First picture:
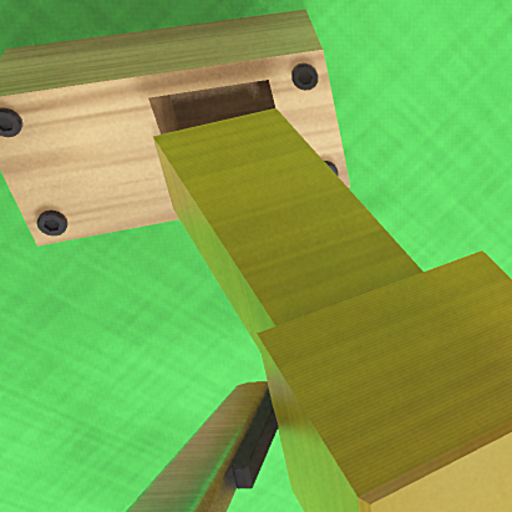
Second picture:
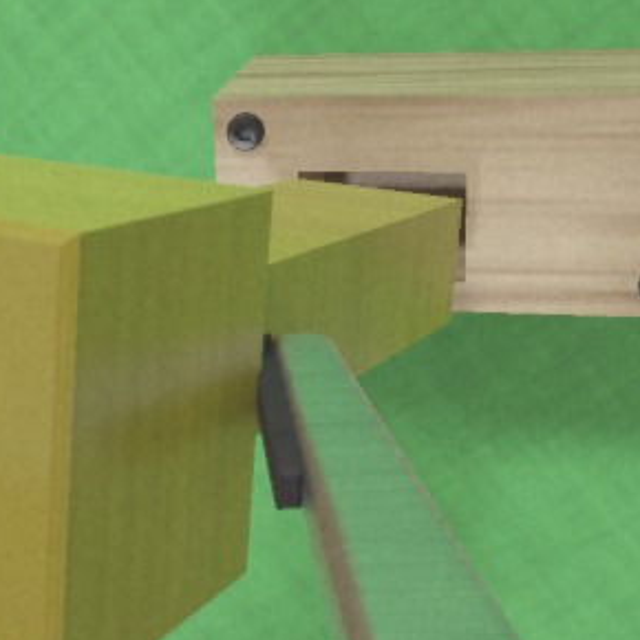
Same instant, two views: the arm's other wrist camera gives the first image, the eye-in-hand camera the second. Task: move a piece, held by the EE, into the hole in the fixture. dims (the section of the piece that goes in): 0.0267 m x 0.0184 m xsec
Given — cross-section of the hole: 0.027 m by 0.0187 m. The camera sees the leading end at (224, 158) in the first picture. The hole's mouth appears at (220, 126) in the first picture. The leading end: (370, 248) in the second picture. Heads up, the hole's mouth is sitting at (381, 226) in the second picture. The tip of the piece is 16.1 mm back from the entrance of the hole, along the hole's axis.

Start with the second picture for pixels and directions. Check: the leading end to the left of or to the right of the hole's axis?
left
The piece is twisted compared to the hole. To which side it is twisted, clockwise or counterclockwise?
Clockwise
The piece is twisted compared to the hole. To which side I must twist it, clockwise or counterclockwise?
Counterclockwise
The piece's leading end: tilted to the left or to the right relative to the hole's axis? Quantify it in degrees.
18° right
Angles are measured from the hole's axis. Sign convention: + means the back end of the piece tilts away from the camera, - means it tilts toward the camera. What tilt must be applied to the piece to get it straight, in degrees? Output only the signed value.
+5
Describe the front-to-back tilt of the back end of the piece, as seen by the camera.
Leaning toward the camera
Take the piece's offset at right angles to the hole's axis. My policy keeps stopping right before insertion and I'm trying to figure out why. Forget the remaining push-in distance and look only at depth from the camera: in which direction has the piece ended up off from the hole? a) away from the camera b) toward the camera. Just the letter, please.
b
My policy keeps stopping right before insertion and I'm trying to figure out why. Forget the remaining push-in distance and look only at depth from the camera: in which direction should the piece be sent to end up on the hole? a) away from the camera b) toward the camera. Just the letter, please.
a
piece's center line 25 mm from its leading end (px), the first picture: (266, 215)
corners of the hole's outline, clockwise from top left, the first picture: (148, 97), (268, 79), (286, 152), (173, 172)
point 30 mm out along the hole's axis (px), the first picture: (222, 177)
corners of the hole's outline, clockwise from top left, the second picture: (297, 171), (466, 172), (465, 282), (300, 278)
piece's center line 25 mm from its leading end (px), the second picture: (303, 273)
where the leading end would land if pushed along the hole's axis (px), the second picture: (379, 217)
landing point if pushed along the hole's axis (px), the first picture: (223, 132)
